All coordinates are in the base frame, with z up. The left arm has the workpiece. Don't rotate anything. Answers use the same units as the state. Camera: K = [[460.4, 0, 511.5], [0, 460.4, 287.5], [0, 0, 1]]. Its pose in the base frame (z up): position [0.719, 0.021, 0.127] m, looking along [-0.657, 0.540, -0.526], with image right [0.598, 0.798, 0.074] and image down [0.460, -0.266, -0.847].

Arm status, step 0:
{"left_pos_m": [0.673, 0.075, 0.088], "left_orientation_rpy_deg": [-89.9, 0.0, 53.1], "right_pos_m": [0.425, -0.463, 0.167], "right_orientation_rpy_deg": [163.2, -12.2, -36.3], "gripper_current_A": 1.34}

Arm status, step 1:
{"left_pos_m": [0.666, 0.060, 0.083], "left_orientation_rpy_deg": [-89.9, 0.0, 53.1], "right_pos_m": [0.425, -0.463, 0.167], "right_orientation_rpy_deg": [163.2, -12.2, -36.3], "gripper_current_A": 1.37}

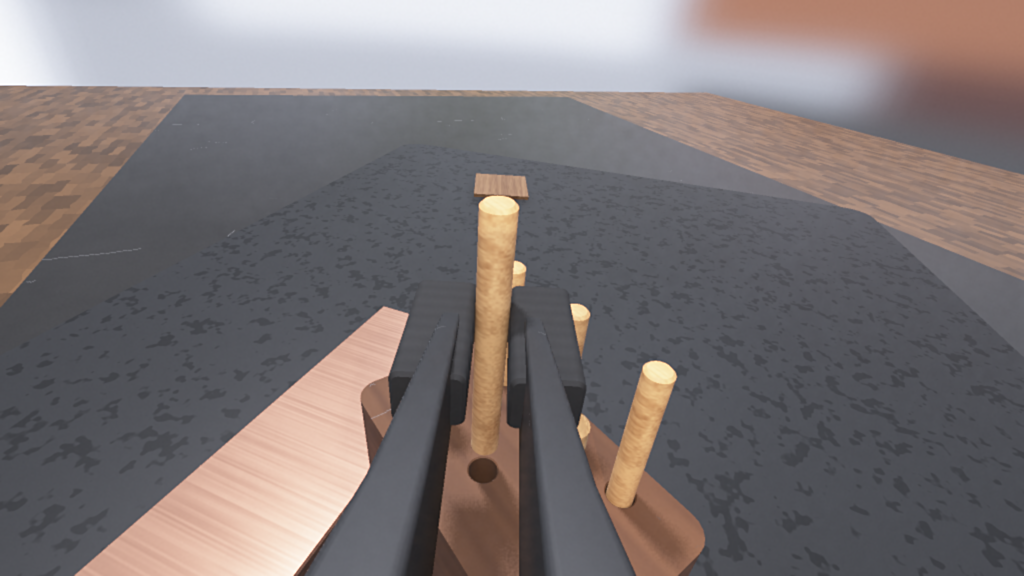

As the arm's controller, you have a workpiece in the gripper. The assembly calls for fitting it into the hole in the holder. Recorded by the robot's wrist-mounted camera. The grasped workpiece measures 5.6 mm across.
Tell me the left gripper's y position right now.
0.060 m

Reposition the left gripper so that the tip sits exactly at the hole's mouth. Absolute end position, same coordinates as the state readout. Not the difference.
[0.666, 0.060, 0.076]

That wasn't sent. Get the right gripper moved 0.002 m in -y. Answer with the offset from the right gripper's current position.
[0.000, -0.002, 0.000]
